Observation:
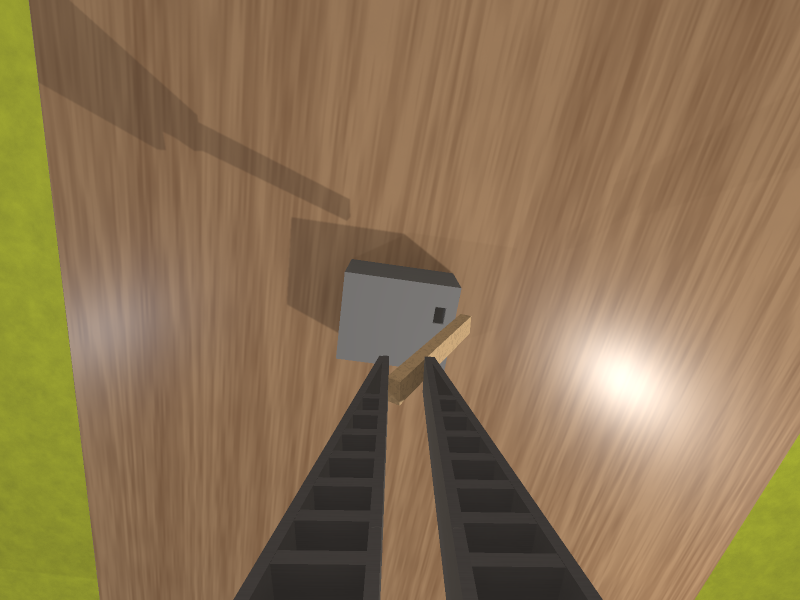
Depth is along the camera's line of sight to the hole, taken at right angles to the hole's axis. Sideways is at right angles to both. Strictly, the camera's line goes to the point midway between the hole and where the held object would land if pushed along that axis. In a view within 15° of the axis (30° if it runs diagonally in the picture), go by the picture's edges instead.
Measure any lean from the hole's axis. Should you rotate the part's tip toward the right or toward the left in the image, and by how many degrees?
Toward the left, 28°
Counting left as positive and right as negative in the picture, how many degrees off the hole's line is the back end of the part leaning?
28°
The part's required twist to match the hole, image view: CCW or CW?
CW
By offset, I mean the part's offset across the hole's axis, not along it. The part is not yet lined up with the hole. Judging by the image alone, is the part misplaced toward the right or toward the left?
Toward the right
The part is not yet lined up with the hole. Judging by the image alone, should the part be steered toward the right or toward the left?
Toward the left
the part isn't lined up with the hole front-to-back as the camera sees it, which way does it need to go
back, away from the camera
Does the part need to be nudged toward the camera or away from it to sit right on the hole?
Away from it
